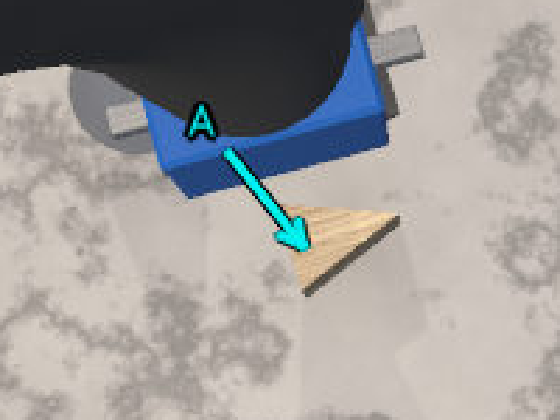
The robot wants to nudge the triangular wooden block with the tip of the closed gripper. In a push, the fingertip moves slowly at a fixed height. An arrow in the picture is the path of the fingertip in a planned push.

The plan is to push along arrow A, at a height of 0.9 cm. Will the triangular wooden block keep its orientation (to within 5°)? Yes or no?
No

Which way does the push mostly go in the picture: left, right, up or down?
down

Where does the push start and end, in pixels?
From (228, 153) to (303, 245)
